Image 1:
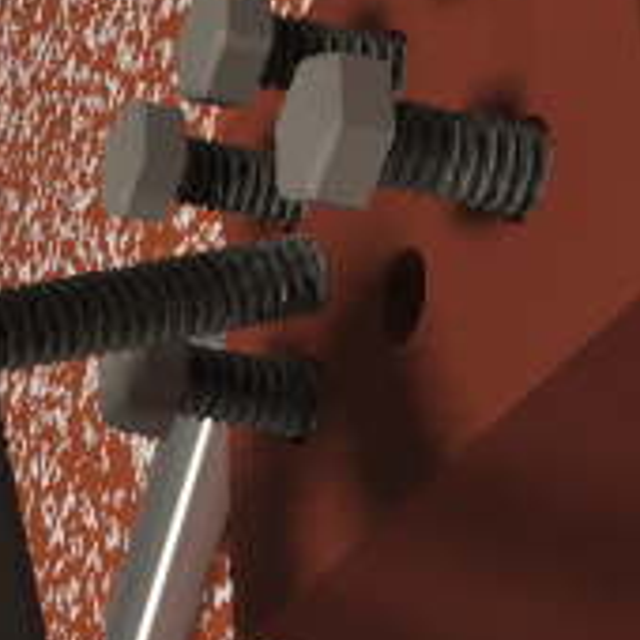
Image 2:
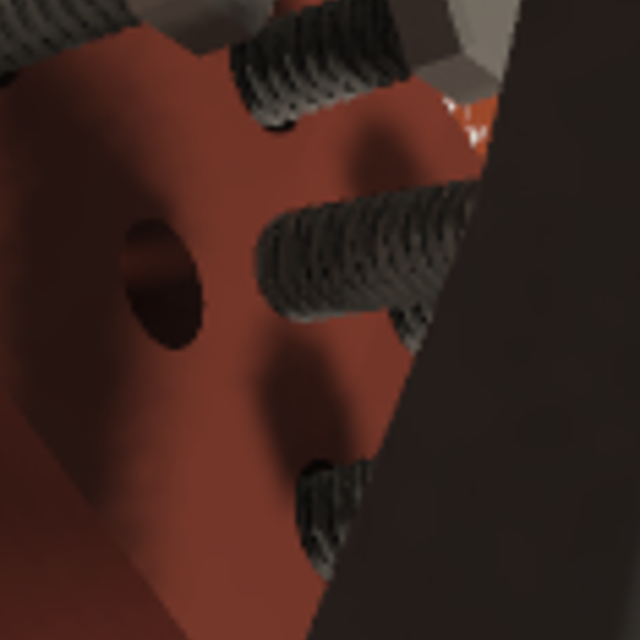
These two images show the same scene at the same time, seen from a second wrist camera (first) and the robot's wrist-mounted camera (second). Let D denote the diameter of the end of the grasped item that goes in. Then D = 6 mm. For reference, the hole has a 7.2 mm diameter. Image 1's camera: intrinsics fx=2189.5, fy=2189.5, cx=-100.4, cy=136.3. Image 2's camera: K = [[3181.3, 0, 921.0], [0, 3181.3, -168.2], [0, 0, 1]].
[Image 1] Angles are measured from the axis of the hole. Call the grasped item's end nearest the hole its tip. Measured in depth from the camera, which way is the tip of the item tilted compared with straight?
Away from the camera
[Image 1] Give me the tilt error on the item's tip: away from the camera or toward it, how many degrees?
Away from the camera, 7°
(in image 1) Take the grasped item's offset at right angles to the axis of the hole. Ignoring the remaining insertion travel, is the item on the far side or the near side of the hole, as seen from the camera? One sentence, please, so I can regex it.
It is on the near side.
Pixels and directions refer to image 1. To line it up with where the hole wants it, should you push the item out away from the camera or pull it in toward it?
Push out
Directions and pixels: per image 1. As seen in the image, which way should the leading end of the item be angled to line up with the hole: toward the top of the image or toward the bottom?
bottom
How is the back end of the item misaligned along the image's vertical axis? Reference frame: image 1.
Tilted down
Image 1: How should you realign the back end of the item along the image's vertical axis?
Tilt it up
